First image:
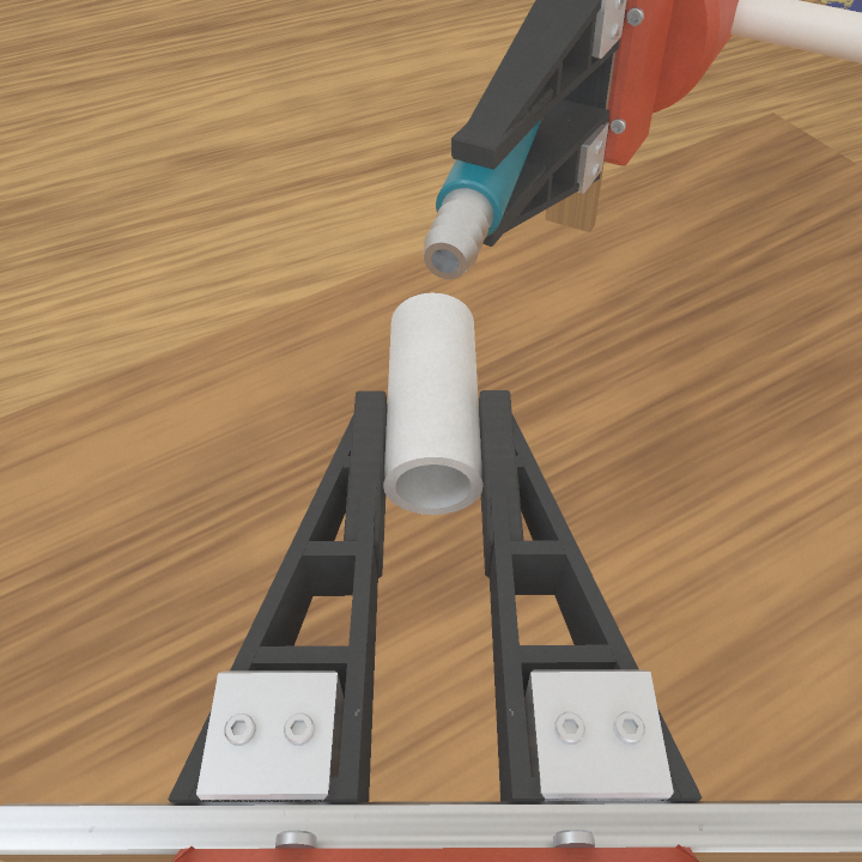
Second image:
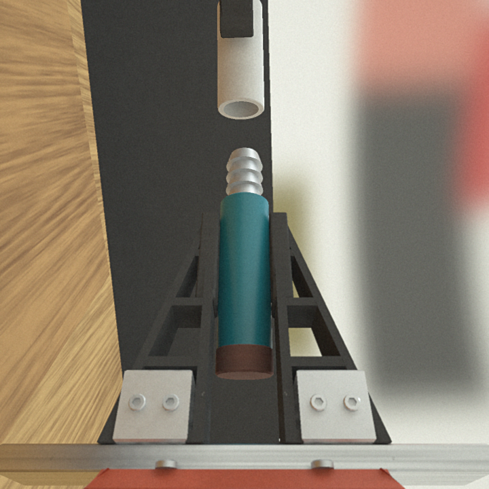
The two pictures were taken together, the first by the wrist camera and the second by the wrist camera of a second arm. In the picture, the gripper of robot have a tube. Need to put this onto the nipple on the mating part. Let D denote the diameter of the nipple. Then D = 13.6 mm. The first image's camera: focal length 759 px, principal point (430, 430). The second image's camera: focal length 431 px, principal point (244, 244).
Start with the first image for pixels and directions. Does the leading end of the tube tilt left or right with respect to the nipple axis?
left
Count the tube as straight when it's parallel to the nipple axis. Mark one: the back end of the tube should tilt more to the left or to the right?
left
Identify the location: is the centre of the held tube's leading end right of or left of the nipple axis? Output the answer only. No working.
right
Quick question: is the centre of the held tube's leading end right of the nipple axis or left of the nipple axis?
right
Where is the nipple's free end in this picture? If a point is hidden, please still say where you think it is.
(445, 261)
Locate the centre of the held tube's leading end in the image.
(432, 324)
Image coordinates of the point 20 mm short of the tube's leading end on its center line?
(432, 390)
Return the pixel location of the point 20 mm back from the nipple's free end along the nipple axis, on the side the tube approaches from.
(420, 315)
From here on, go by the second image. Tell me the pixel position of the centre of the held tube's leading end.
(241, 109)
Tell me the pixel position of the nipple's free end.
(244, 156)
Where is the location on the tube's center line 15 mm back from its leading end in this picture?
(240, 74)
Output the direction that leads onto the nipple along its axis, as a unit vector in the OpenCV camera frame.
[0.00, 0.91, -0.42]
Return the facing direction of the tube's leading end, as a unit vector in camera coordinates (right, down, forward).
[0.01, 0.99, -0.14]
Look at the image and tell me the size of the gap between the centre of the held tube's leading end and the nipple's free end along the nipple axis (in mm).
20.5
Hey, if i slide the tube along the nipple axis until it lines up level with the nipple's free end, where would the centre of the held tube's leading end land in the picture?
(240, 151)
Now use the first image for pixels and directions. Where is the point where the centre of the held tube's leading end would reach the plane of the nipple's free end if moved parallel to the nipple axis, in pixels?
(457, 267)
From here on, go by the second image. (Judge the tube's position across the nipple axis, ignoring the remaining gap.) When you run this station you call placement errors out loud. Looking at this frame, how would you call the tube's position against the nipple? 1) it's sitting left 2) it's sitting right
1
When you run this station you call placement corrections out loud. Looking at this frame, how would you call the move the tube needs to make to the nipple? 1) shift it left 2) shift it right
2
